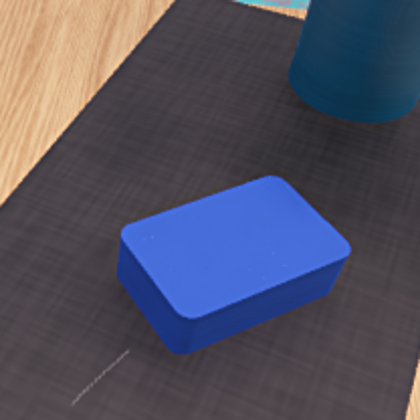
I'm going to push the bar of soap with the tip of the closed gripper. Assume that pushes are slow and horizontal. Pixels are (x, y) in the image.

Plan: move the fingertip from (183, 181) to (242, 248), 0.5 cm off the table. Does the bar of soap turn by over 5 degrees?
Yes
